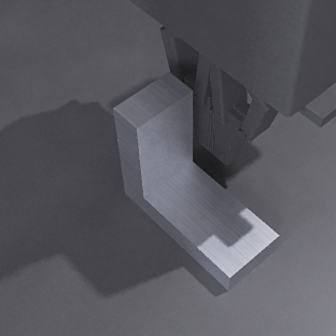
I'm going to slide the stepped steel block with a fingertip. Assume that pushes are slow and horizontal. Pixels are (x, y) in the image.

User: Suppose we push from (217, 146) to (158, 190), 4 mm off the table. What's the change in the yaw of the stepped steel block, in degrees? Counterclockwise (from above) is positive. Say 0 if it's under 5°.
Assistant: 21
